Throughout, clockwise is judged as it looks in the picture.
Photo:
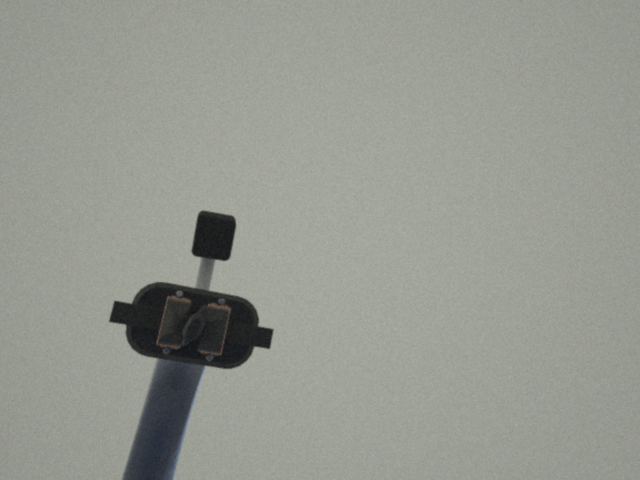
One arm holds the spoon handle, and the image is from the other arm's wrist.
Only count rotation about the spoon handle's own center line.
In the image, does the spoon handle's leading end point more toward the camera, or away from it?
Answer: Toward
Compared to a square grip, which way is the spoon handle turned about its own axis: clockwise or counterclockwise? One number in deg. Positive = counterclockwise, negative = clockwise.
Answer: -17
